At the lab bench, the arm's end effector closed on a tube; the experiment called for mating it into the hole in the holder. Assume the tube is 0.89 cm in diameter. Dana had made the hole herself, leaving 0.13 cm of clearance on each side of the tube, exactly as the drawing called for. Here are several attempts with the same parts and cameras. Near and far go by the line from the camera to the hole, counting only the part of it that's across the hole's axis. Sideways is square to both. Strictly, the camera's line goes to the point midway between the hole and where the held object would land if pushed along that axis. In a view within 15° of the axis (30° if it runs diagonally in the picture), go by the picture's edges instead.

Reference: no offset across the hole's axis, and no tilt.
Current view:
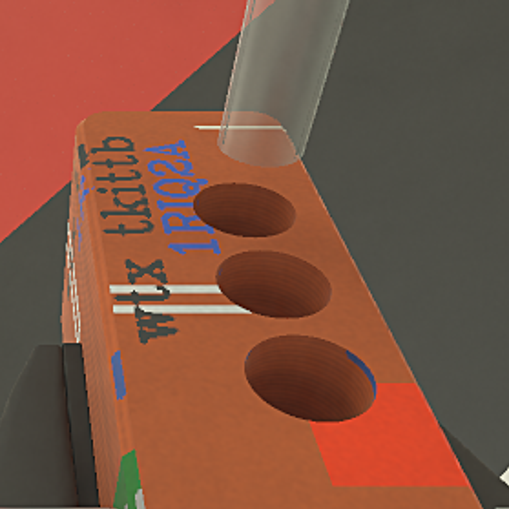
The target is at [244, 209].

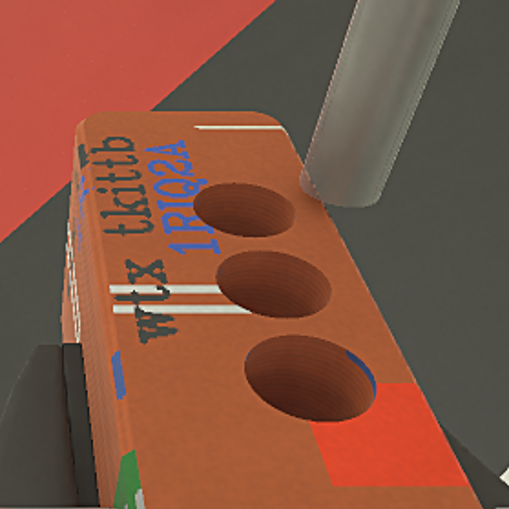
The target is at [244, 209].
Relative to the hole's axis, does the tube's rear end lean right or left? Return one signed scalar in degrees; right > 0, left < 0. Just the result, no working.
1

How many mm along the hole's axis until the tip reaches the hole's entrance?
1.1 mm
